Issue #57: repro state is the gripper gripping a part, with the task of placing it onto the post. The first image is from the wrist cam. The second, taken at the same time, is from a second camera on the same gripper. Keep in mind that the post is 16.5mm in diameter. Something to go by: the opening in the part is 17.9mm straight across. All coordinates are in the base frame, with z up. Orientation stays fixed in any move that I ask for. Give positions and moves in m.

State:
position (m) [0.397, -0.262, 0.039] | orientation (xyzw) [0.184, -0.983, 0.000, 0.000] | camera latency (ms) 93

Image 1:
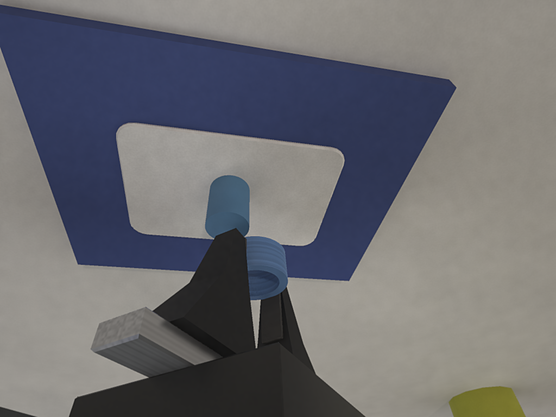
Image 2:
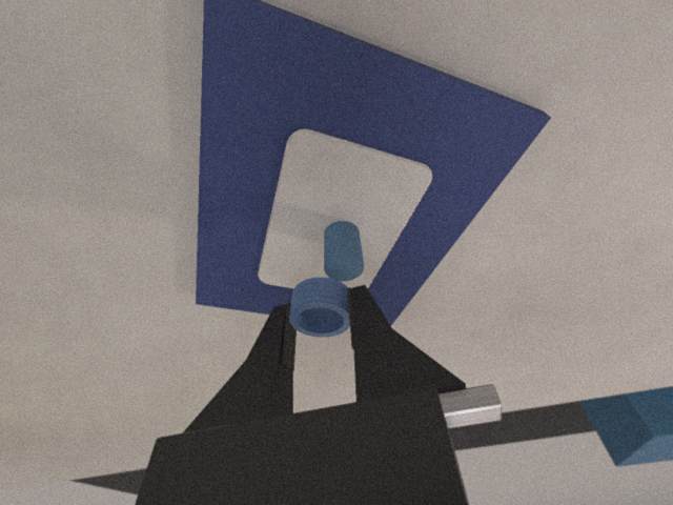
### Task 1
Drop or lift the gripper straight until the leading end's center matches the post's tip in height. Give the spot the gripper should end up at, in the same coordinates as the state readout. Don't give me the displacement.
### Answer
[0.397, -0.262, 0.032]

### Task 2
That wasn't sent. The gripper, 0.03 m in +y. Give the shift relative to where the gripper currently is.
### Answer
[0.000, 0.030, 0.000]
